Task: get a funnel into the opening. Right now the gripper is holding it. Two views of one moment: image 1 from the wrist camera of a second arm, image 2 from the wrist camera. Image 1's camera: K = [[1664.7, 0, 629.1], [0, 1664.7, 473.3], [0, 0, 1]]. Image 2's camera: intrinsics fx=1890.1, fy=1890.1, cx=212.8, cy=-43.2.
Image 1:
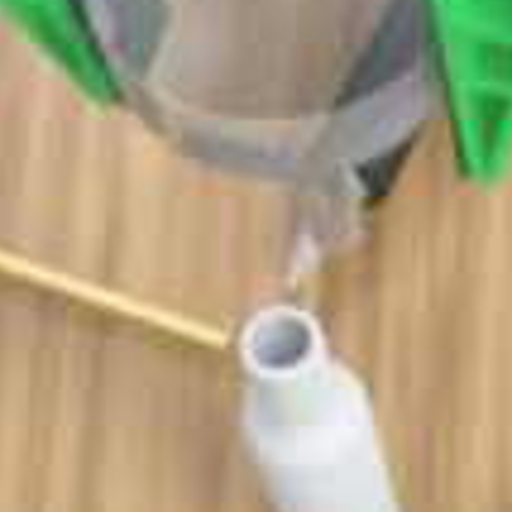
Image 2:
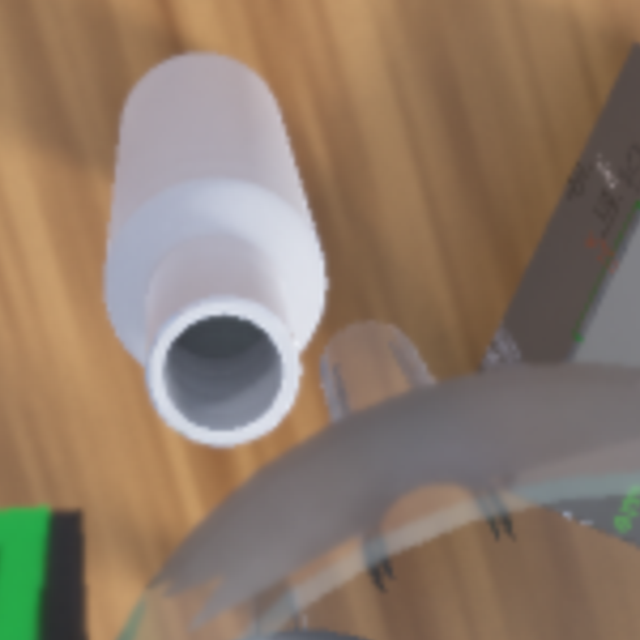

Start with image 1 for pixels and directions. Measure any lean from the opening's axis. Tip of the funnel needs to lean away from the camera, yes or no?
No
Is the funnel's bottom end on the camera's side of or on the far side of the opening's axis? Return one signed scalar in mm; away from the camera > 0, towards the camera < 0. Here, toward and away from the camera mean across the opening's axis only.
+1.4
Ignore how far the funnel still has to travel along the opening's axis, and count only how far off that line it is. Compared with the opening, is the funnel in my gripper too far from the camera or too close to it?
It's too far from the camera.
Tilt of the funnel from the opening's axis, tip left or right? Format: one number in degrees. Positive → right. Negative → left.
-1
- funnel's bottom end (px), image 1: [336, 236]
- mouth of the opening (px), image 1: [280, 341]
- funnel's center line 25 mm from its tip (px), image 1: [314, 138]
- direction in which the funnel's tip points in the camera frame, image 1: [-0.05, 0.36, 0.93]
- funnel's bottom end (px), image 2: [369, 367]
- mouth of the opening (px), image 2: [222, 373]
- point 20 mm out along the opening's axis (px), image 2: [232, 472]
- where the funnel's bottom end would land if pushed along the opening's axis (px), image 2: [340, 278]
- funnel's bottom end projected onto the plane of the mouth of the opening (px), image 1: [355, 312]
